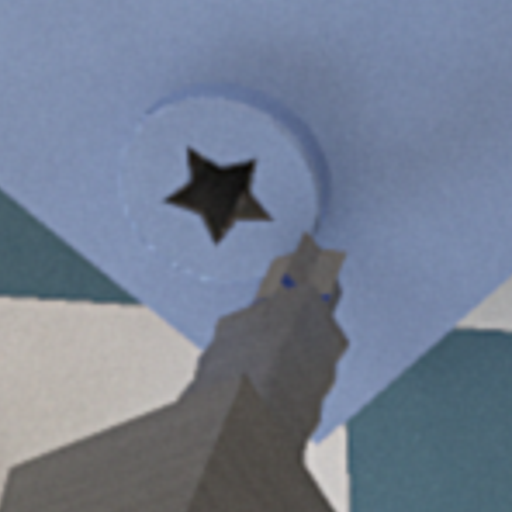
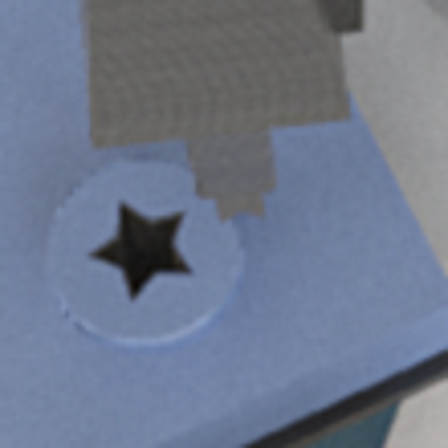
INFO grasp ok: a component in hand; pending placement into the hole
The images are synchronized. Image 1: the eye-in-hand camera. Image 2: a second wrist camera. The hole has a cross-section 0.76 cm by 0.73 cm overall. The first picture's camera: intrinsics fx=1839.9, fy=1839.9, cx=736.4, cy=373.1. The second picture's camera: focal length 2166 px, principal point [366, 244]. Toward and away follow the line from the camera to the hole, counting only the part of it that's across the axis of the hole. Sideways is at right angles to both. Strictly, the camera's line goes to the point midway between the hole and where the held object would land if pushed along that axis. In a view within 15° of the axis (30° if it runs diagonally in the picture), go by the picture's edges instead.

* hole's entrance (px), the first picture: [219, 195]
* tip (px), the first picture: [313, 264]
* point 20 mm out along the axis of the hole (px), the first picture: [149, 315]
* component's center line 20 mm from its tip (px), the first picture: [257, 392]
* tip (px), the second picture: [239, 192]
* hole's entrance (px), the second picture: [143, 248]
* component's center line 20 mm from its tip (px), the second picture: [224, 104]
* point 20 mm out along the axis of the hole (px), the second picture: [116, 166]
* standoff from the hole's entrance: 0.2 mm
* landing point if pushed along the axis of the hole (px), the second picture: [239, 193]
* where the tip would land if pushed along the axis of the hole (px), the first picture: [314, 263]

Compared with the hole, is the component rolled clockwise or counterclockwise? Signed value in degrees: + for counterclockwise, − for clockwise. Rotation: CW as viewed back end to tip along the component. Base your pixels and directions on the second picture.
-19

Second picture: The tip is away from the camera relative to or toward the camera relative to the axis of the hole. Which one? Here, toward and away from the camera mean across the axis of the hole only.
away

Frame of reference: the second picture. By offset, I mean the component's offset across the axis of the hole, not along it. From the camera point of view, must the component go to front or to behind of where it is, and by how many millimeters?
To front, 2.6 mm

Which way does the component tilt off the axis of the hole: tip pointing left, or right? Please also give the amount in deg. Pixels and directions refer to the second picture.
0 deg
